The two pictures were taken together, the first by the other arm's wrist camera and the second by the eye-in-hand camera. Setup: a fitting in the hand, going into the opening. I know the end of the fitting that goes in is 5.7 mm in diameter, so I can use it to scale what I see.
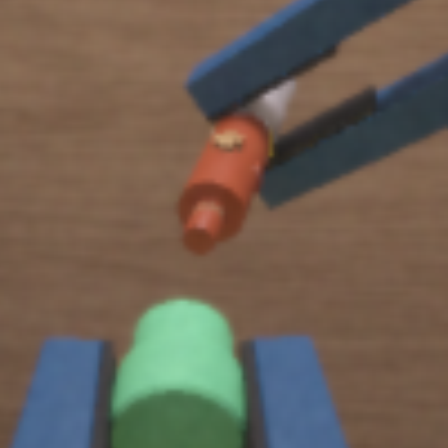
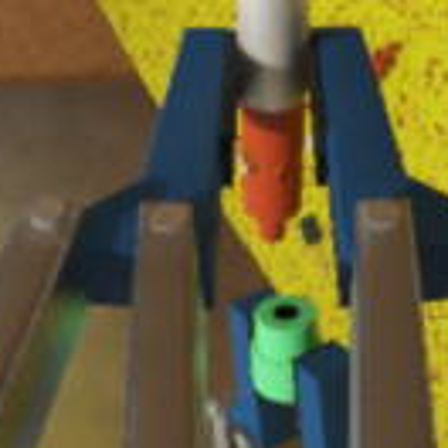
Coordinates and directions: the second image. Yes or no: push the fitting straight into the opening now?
No. Tilt the fitting's rear end 2° left and 12° away from the camera, pivoting on its leading end. Move the fitting 2.1 mm right and 3.3 mm away from the camera. Then guide it straight in.
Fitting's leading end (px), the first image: (198, 241)
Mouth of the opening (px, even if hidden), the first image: (183, 341)
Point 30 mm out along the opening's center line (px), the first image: (189, 249)
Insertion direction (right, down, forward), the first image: [-0.04, 0.26, -0.97]
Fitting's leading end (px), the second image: (272, 234)
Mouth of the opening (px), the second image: (286, 312)
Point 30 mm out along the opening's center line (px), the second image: (281, 210)
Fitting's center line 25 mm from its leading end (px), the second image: (272, 149)
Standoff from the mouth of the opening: 25.9 mm
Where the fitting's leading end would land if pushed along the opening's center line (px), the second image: (277, 321)
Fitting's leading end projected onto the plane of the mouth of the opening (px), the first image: (194, 320)
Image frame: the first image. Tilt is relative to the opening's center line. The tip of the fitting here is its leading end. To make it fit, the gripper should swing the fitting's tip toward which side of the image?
Right
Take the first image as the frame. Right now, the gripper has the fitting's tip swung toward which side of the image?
Left
